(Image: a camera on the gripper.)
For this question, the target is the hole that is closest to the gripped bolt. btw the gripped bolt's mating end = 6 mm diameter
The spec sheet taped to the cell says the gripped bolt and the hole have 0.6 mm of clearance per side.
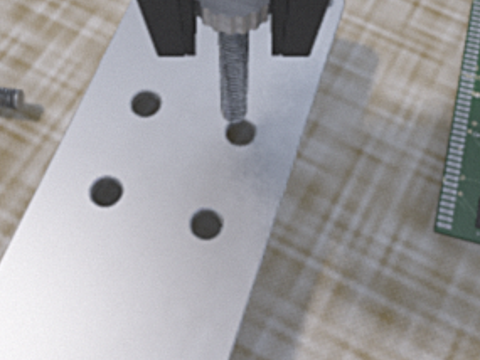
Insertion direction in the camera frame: [-0.01, 0.44, 0.90]
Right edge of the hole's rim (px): (255, 131)
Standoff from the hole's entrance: 9.9 mm
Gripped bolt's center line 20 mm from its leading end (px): (233, 60)
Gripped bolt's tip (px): (234, 112)
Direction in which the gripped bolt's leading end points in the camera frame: [-0.01, 0.48, 0.88]
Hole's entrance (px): (240, 131)

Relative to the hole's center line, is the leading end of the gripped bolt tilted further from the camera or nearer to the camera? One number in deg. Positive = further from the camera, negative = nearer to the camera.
-2.8

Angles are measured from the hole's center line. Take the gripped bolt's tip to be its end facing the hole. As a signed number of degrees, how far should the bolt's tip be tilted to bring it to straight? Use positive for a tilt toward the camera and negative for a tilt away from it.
-2.8°
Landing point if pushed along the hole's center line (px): (234, 131)
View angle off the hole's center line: 26.3 degrees

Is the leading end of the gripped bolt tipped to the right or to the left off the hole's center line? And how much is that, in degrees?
0.1 degrees right
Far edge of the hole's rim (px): (240, 118)
